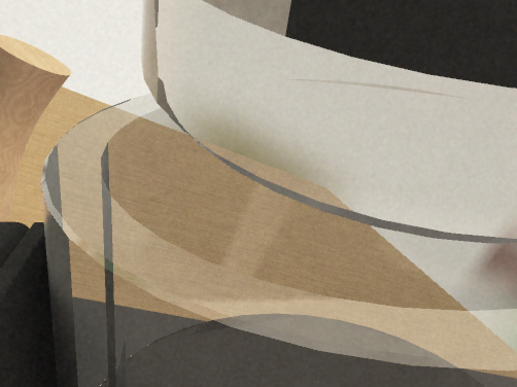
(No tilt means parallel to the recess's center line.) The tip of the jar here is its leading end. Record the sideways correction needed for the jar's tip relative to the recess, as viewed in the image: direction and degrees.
Right, 5°

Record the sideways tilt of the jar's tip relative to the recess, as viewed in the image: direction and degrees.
Left, 5°

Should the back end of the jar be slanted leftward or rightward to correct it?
It should be slanted leftward.

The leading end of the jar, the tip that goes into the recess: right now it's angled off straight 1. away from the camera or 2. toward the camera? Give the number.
1

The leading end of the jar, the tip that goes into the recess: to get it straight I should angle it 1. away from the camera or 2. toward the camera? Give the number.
2

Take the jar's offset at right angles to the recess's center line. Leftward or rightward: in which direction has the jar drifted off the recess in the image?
Rightward

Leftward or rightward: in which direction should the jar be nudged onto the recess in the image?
Leftward

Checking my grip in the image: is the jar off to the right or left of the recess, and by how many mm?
Right, 2 mm
